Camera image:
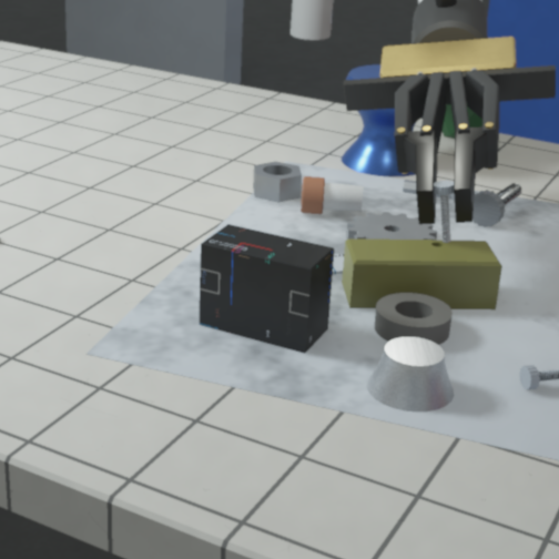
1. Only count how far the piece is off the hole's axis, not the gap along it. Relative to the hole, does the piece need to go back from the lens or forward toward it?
Forward toward the lens, 5.2 mm.

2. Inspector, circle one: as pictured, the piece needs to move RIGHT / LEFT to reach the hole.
Left

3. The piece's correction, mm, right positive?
-5.0 mm

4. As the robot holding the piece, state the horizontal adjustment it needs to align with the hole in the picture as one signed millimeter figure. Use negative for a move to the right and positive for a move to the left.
+5.0 mm

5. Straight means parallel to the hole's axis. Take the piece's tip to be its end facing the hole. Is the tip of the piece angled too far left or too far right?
Too far right

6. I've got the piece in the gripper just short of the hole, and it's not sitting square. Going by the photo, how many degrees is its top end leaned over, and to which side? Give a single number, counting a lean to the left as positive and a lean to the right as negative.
9°

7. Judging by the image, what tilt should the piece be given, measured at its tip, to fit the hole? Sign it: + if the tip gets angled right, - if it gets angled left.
-9°
